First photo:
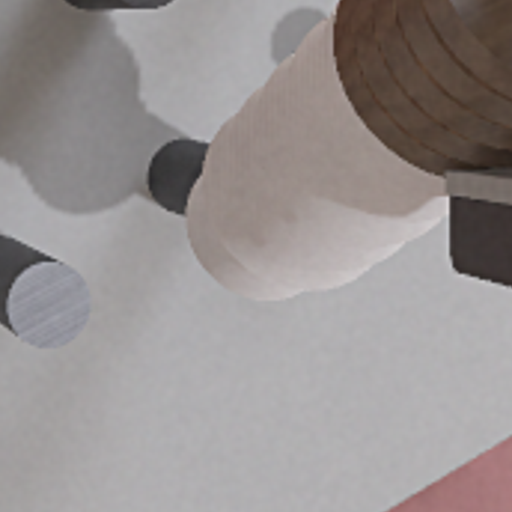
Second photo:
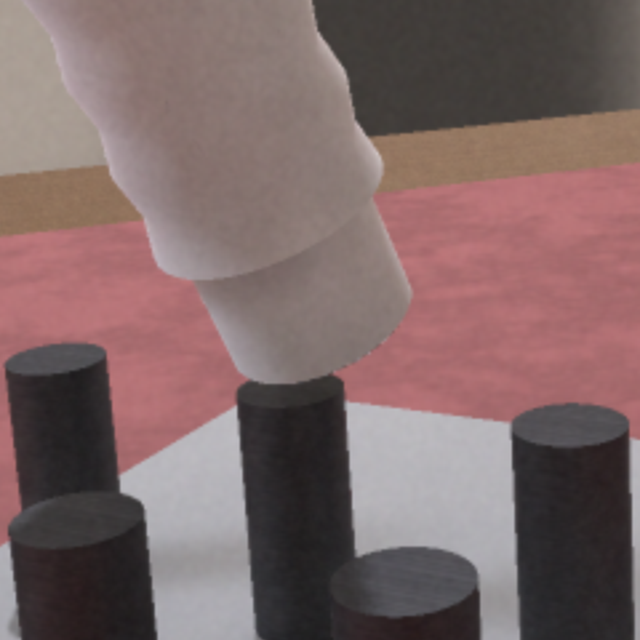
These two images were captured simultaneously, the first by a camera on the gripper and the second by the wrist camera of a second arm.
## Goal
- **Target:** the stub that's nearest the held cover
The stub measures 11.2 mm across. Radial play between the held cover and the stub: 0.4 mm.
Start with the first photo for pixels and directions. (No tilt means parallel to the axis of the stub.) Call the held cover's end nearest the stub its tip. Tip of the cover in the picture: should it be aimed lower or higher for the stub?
higher

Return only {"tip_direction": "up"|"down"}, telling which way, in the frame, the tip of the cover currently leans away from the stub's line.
{"tip_direction": "down"}

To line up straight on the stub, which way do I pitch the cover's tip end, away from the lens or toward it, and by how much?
Toward the lens, 9°

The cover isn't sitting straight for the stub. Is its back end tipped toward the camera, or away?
Toward
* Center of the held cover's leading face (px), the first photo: [258, 226]
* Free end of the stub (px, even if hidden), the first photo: [252, 194]
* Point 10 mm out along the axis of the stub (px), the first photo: [283, 202]
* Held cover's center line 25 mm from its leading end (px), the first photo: [329, 166]
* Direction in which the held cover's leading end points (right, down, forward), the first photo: [-0.18, 0.39, 0.90]
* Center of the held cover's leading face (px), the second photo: [323, 324]
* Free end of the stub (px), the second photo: [290, 388]
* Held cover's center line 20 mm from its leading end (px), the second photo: [246, 160]
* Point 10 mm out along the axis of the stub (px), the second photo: [283, 295]
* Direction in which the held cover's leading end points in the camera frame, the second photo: [0.33, 0.83, 0.45]
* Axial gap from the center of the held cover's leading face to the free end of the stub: 6.5 mm
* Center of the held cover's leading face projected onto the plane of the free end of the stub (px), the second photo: [327, 384]
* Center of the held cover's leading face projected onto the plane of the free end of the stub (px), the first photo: [239, 220]
